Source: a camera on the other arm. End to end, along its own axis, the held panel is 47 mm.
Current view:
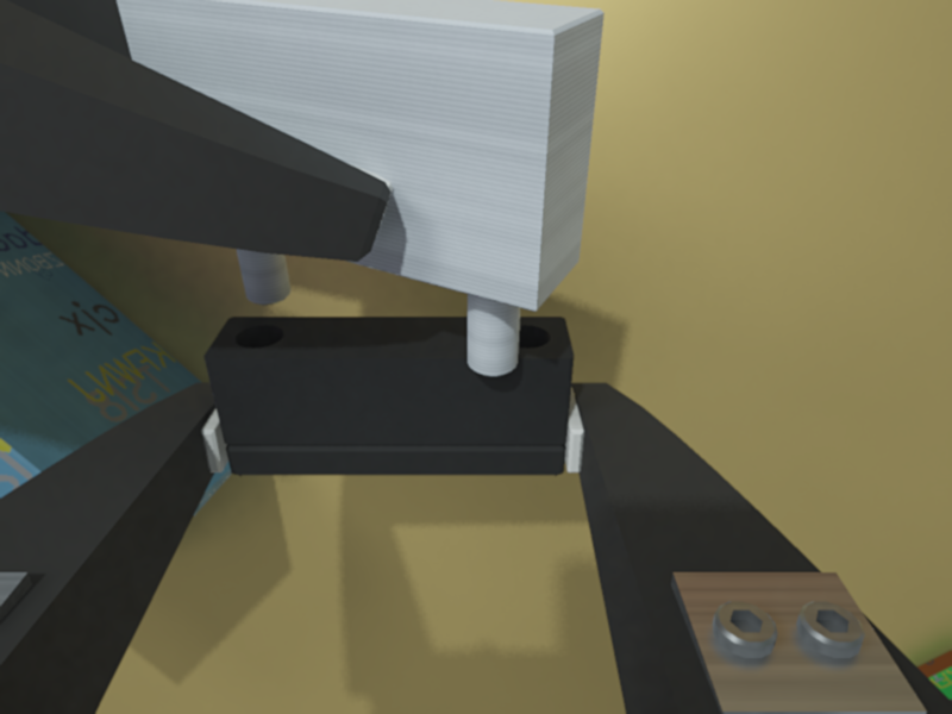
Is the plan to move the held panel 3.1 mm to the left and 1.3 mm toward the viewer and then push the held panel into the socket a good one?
Not yet. That move goes the wrong way. Swing the held panel's back end 4° away from the viewer, pivoting on its leading end. Turn it 27° anticlockwise, as seen from its back end. Shift the held panel 3.1 mm to the right and 1.3 mm toward the viewer. Then guide it straight in.
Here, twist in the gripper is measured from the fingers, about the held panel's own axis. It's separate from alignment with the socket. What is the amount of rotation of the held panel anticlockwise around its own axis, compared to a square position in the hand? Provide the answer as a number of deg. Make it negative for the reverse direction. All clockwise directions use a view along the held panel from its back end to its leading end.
-27
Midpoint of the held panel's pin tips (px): (372, 327)
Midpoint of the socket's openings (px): (393, 336)
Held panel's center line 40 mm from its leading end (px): (346, 58)
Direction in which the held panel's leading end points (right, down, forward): [0.00, 0.82, 0.58]
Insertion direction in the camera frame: [0.00, 0.86, 0.51]
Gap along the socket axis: 1.2 mm
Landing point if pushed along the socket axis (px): (373, 333)
